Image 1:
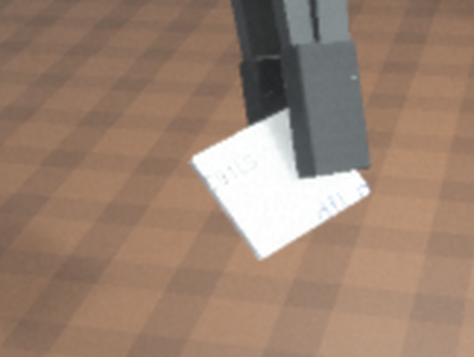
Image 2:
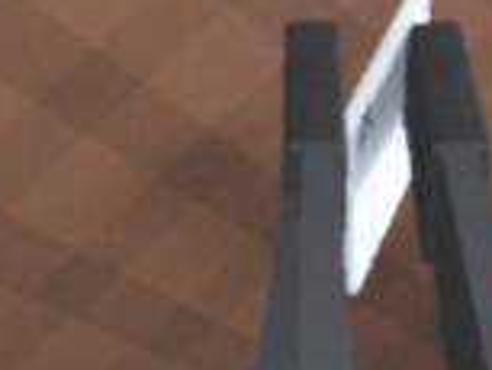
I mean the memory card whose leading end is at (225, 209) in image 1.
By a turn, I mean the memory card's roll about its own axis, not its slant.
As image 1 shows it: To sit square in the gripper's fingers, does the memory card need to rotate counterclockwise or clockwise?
Clockwise

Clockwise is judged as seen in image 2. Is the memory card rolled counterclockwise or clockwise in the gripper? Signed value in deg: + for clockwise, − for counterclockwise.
24
